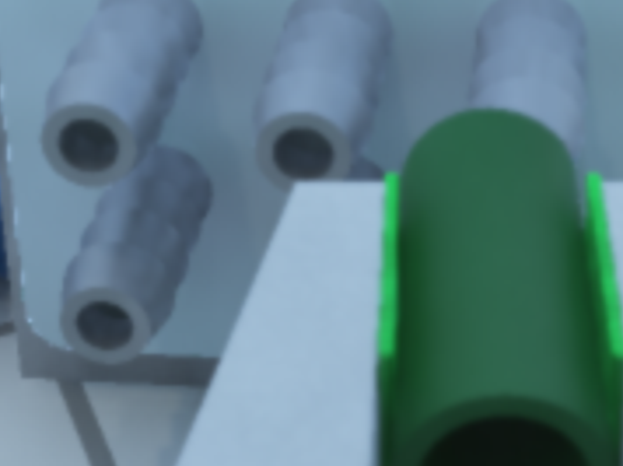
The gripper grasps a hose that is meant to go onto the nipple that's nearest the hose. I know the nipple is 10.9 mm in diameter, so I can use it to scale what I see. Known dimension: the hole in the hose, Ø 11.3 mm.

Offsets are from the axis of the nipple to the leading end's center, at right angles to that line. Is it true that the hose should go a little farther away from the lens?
Yes
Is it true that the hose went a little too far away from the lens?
No
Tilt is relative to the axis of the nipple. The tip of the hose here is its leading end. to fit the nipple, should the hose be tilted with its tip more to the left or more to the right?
right
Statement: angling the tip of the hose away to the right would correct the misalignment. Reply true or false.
true
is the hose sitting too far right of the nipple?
no
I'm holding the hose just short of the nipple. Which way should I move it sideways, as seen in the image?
Right.
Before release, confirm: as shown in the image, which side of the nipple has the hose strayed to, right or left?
Left
